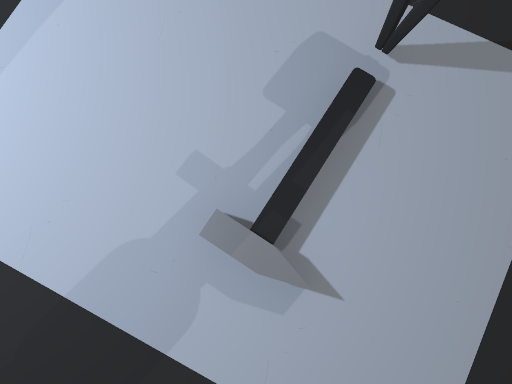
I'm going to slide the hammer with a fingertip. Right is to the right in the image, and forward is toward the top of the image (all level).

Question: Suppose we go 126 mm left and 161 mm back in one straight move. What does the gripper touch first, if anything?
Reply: The hammer
